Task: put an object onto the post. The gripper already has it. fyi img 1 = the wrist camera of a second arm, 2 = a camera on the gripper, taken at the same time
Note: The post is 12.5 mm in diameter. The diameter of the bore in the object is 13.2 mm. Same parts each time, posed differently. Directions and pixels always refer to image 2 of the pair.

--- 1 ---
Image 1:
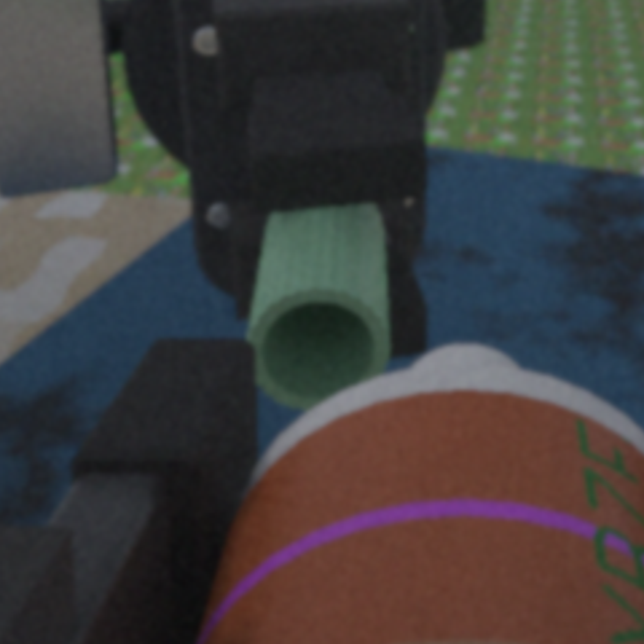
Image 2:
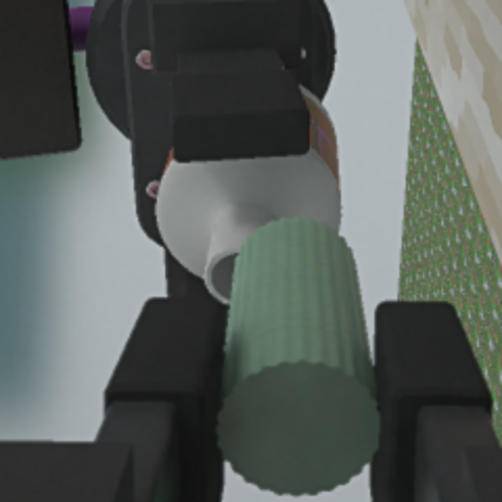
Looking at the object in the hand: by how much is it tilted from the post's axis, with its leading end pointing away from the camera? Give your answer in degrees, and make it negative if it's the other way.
+6
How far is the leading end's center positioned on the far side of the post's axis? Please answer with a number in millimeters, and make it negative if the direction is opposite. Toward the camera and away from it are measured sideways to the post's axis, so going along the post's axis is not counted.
-18
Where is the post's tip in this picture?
[240, 278]
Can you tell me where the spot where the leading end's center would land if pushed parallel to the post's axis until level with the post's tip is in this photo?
[297, 191]
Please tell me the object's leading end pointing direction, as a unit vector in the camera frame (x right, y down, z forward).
[-0.03, -0.31, 0.95]

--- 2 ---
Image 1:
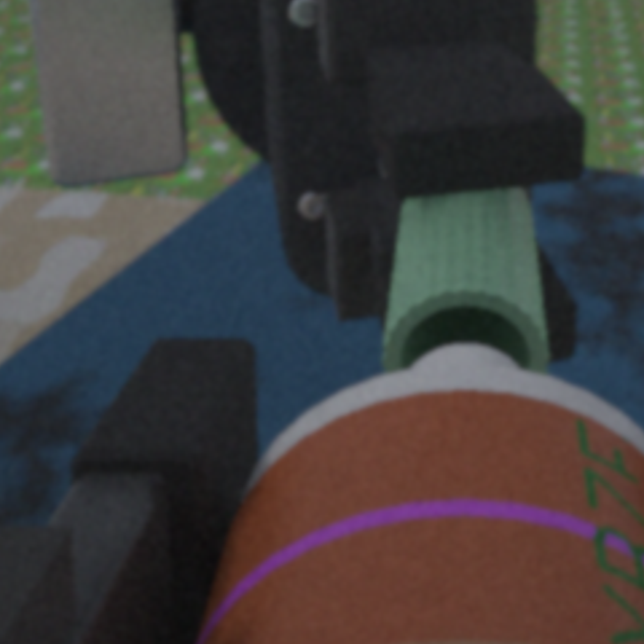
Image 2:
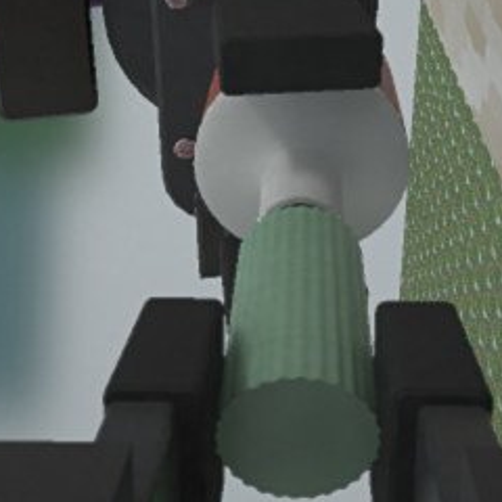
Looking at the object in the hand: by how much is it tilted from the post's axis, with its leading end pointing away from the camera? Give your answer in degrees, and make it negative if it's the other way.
0
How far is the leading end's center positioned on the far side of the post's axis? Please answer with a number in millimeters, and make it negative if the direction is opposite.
0
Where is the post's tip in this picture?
[301, 233]
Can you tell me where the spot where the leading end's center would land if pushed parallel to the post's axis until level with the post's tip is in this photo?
[301, 233]
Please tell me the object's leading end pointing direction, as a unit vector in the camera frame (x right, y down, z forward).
[0.00, -0.41, 0.91]
